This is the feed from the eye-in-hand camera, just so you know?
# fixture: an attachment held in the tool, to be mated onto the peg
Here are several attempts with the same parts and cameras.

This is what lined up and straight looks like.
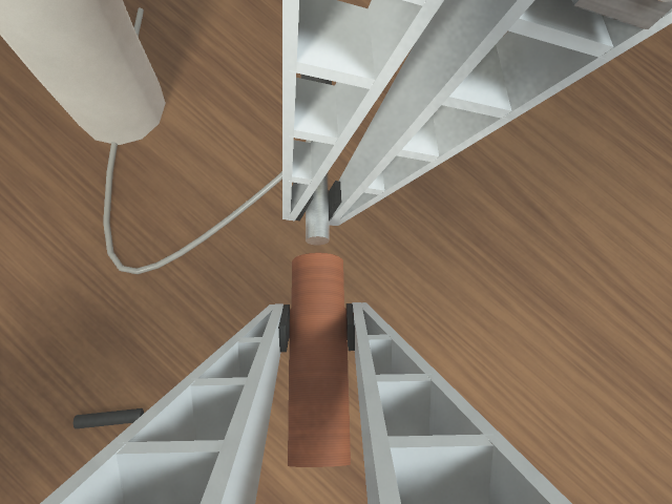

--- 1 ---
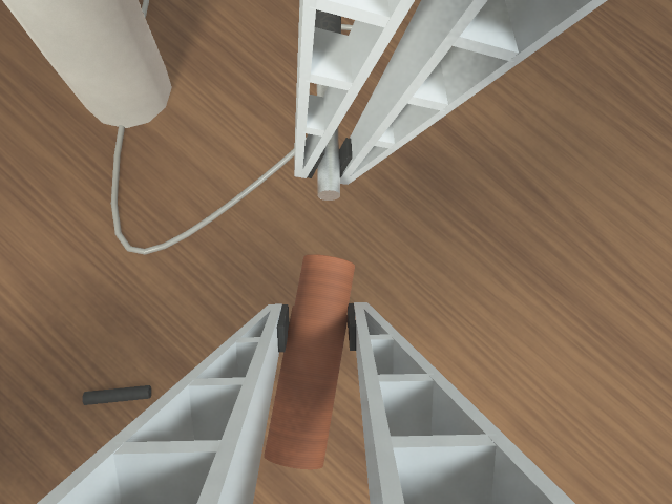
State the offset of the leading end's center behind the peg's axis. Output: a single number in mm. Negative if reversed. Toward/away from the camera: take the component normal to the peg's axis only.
-2.5
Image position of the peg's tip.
(329, 195)
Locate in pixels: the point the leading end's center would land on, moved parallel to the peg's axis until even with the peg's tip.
(328, 192)

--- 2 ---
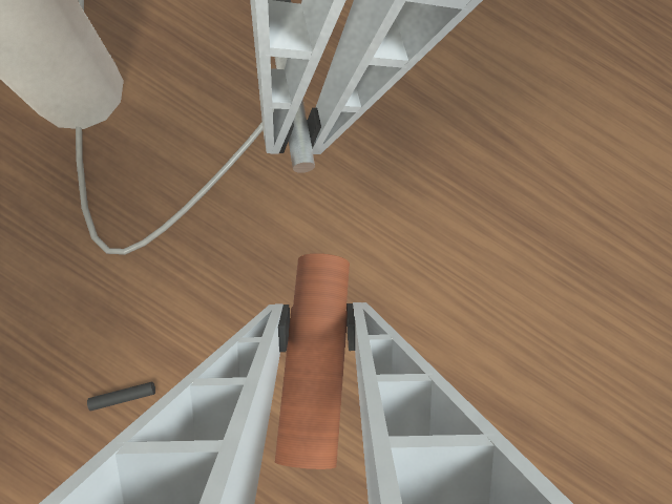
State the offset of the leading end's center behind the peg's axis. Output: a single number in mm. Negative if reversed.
-0.8
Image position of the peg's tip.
(303, 167)
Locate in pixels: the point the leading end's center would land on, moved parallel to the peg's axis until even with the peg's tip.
(307, 165)

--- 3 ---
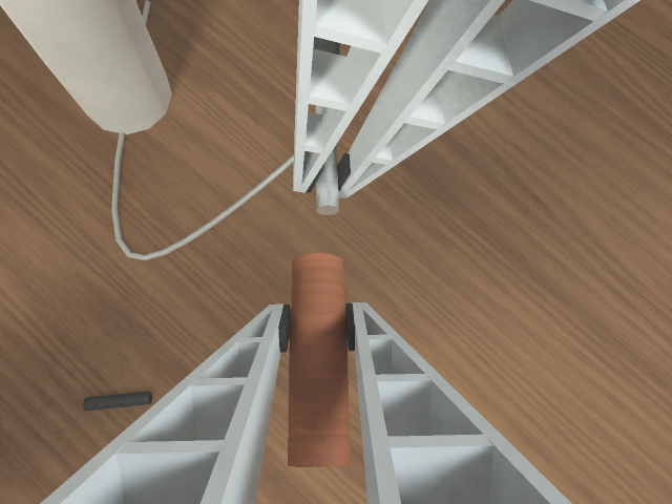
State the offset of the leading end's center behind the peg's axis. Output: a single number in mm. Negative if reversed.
-3.5
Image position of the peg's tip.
(327, 210)
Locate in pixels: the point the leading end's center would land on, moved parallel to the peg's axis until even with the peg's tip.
(317, 206)

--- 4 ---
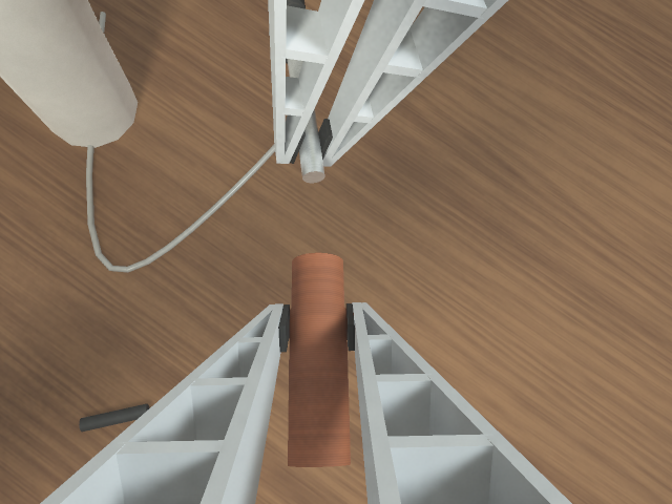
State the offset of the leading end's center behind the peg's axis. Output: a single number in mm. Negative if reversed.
+2.5
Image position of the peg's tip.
(313, 177)
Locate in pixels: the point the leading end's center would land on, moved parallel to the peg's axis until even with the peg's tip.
(307, 181)

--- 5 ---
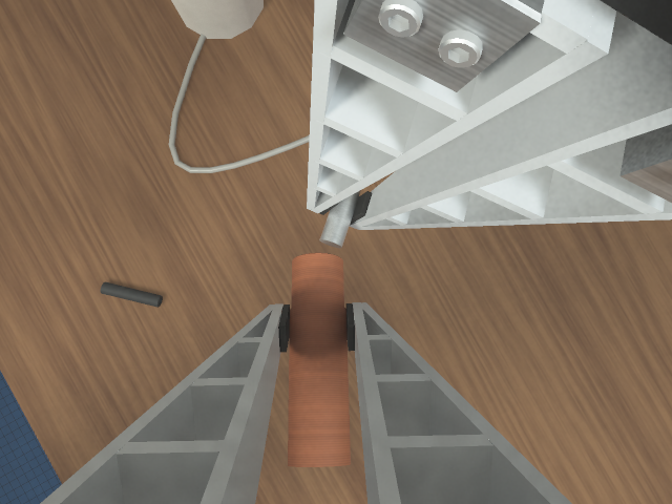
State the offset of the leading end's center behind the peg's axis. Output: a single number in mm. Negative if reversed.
-0.9
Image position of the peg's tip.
(330, 243)
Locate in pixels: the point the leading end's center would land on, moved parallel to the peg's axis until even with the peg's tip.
(324, 241)

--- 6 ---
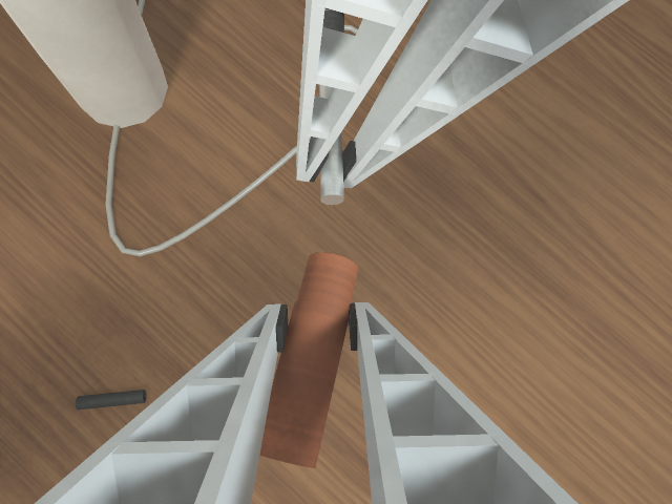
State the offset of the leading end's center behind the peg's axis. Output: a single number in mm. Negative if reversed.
+4.3
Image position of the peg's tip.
(332, 199)
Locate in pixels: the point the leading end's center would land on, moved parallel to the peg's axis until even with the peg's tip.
(332, 205)

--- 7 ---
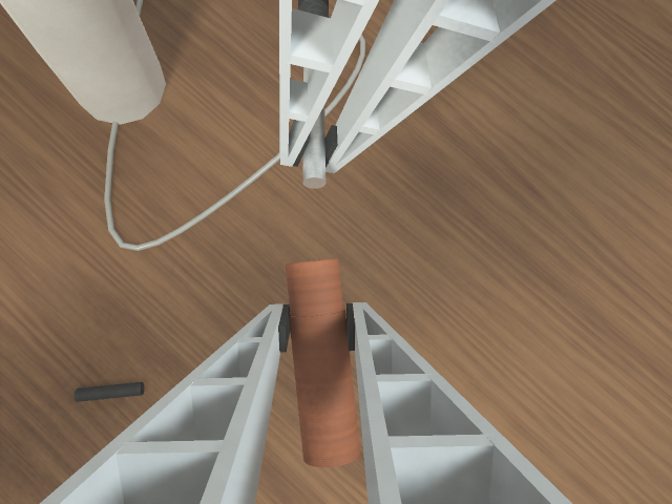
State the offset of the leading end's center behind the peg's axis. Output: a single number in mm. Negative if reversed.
-2.7
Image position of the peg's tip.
(314, 183)
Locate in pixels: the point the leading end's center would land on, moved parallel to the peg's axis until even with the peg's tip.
(311, 179)
